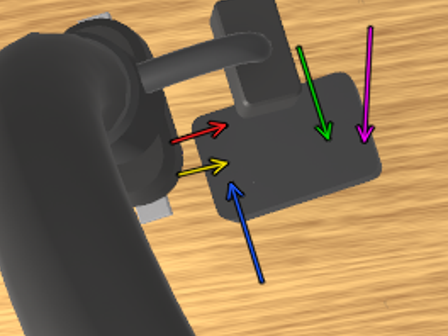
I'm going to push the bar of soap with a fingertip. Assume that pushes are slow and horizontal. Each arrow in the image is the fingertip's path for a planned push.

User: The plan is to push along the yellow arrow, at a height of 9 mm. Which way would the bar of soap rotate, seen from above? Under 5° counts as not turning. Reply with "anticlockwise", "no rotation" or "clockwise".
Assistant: no rotation
